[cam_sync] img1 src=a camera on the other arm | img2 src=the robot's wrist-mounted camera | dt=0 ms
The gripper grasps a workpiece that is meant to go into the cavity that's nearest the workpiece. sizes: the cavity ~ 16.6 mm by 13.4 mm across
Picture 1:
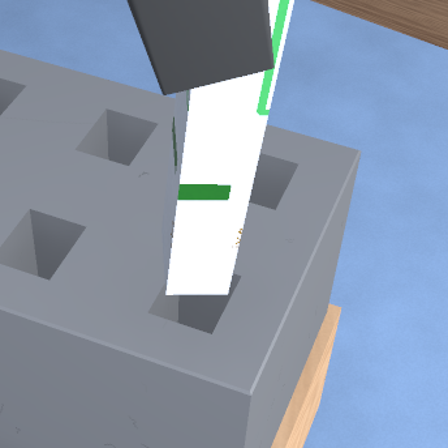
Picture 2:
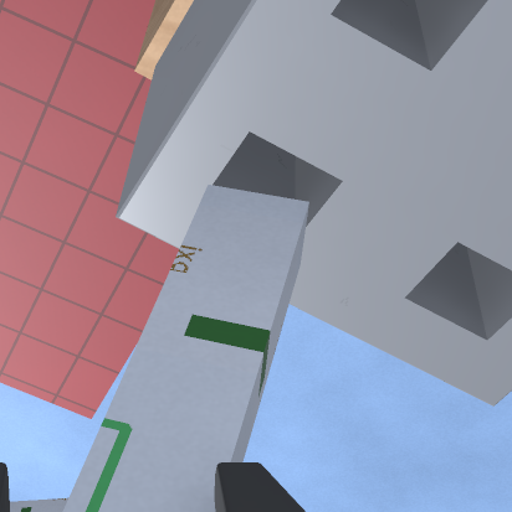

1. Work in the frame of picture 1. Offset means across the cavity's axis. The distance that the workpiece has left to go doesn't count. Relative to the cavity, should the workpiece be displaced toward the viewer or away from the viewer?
Away from the viewer

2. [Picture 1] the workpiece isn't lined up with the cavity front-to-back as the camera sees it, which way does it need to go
back, away from the camera

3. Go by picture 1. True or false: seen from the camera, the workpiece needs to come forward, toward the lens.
False

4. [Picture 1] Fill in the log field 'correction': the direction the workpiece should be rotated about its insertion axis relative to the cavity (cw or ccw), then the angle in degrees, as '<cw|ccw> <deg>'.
cw 26.6

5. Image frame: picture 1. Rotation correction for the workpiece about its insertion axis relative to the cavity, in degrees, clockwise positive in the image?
+26.6

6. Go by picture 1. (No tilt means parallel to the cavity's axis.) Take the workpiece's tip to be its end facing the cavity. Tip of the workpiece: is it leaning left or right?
Left.

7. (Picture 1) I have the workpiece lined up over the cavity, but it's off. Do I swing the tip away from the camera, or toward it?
Toward the camera.

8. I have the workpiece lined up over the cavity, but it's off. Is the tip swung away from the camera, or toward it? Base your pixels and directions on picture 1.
Away from the camera.

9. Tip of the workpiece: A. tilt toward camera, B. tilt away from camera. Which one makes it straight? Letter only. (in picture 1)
A

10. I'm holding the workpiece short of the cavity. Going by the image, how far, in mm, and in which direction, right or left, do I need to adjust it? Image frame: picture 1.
0.6 mm, right
